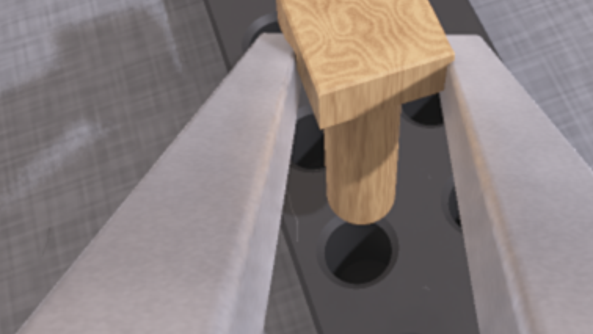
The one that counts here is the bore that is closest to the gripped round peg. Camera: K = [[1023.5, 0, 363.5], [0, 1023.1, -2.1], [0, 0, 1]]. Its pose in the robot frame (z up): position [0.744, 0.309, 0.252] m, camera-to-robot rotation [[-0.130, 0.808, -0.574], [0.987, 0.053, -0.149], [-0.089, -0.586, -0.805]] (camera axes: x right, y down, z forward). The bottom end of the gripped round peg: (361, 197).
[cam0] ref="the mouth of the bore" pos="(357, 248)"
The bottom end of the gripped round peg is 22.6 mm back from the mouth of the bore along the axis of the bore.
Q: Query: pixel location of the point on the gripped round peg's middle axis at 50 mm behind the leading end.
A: (362, 66)
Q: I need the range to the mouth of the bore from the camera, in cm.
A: 24.3 cm
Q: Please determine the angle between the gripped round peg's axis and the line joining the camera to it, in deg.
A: 27 deg
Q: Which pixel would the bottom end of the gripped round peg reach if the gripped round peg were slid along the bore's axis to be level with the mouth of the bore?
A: (370, 239)
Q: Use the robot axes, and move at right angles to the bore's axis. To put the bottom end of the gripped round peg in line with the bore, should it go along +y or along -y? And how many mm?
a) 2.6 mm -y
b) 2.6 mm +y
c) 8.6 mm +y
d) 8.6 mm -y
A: a
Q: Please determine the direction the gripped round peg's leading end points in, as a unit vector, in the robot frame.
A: [0.04, -0.09, -1.00]
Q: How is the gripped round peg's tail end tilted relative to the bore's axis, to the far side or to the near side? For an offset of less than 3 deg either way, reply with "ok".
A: ok
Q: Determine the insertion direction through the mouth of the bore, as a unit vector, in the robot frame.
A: [0.00, 0.00, -1.00]
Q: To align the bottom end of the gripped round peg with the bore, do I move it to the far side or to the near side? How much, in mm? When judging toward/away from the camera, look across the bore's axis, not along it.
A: Near side, 1.5 mm
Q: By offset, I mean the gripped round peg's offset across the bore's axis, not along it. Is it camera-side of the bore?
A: No.
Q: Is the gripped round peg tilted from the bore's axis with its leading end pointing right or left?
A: Left
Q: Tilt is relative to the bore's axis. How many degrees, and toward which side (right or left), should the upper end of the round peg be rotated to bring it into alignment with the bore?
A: 6° to the left
